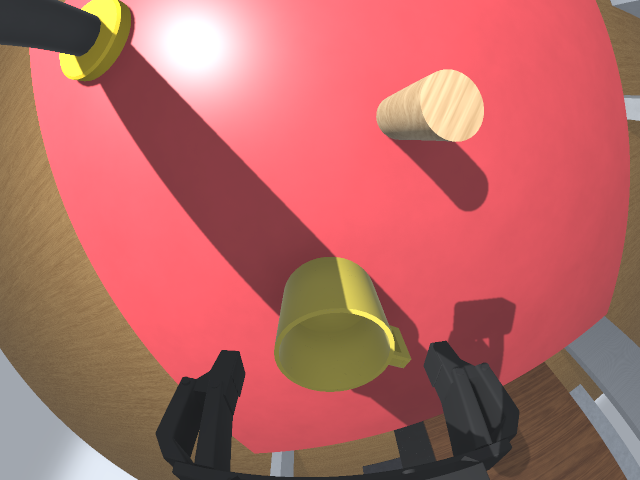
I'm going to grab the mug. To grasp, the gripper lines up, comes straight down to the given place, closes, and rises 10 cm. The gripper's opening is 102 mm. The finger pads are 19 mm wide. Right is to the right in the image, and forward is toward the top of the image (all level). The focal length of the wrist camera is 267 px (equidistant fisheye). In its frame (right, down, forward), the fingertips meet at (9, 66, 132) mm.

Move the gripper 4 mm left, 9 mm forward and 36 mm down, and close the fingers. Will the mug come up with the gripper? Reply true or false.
false

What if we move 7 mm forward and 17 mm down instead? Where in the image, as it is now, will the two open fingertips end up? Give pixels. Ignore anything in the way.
(246, 333) and (419, 327)

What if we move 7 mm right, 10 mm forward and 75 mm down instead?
(270, 280) and (403, 276)
